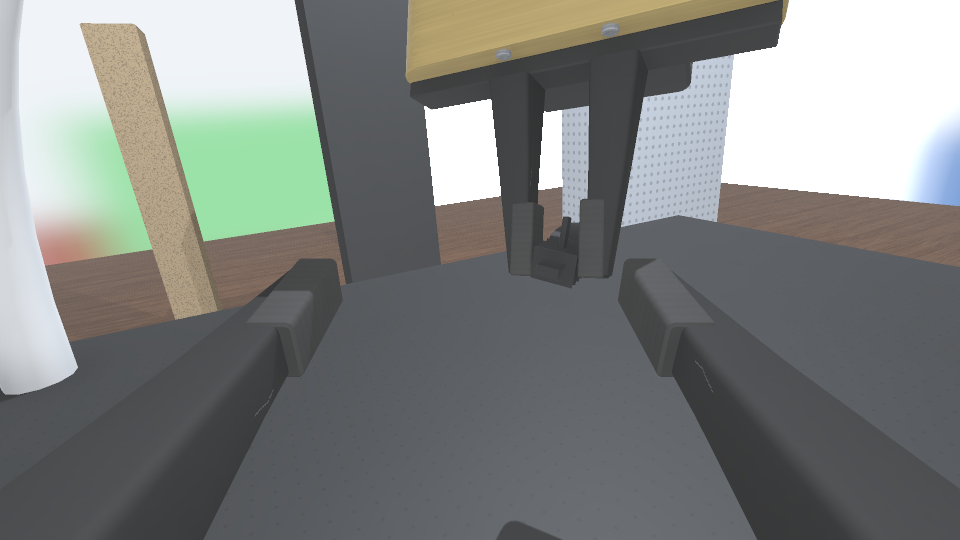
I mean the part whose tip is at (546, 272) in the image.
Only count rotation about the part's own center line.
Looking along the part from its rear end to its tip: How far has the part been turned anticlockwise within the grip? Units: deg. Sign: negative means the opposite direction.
13.4
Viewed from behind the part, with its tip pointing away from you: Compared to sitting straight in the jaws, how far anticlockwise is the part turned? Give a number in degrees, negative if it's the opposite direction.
13.4
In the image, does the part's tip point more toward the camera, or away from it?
Toward
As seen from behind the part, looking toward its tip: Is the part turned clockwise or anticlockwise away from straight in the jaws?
Anticlockwise
